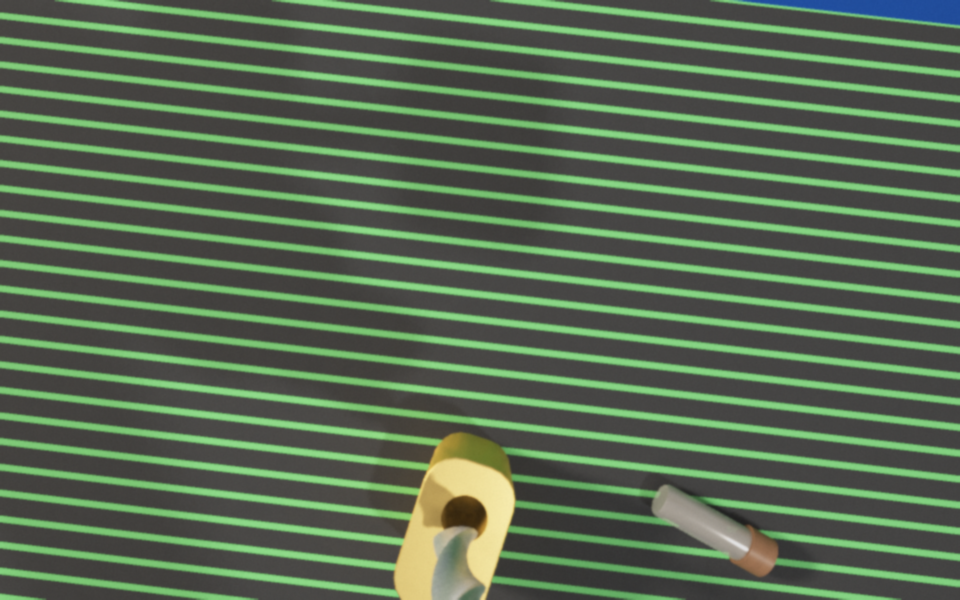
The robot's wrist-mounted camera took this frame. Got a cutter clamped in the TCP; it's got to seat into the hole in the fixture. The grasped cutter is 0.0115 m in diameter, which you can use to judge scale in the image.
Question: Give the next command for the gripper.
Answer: Swing the cutter's back end 4.5° left, pivoting on its leading end. Move the cutter 2 mm right and 2 mm toward the camera. Then push it straight in.
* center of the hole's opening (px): [464, 518]
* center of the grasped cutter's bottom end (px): [455, 537]
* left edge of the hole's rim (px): [441, 515]
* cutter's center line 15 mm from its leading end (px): [456, 563]
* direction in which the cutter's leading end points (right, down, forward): [-0.07, 0.00, 1.00]
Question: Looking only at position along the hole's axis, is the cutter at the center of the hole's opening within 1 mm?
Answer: no
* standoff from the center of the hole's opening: 7 mm
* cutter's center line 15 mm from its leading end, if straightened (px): [451, 560]
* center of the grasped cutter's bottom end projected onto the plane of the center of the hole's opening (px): [456, 527]
